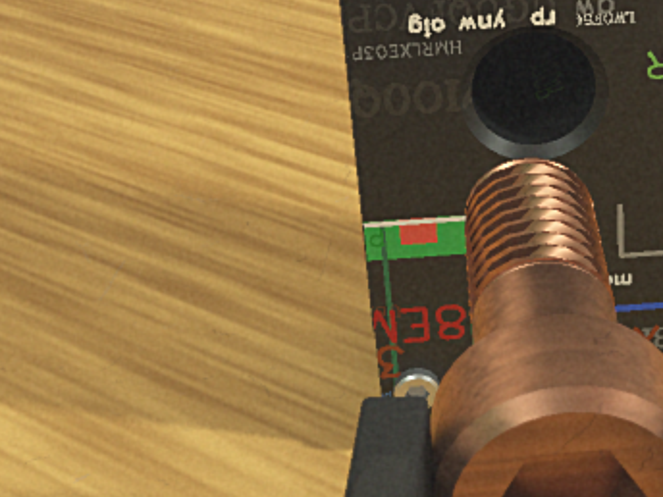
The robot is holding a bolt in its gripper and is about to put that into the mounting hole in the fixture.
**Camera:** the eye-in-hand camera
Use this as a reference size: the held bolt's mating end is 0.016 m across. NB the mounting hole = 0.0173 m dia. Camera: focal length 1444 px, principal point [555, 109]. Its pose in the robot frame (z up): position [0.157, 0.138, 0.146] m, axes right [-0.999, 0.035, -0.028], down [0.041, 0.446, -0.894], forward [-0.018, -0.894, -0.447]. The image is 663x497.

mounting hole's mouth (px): [534, 94]
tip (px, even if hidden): [527, 210]
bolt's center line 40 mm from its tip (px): [558, 425]
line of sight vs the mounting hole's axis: 26°
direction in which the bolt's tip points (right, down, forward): [-0.09, -0.46, 0.88]
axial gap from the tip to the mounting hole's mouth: 26 mm
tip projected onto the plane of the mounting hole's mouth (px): [513, 115]

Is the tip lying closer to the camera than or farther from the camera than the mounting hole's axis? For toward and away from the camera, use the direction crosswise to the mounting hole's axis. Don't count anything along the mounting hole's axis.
farther

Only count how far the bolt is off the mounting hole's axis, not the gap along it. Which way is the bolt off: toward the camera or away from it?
Away from the camera, 3 mm.

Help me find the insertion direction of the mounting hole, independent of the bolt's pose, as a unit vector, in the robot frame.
[0.06, -1.00, 0.00]

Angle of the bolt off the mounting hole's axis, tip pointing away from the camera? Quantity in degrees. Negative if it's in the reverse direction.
-1

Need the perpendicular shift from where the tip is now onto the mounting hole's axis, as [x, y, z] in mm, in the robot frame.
[-3.0, -0.2, 3.0]

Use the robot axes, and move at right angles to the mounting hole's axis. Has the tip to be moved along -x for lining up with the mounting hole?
yes

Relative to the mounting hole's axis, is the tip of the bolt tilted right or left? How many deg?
0°
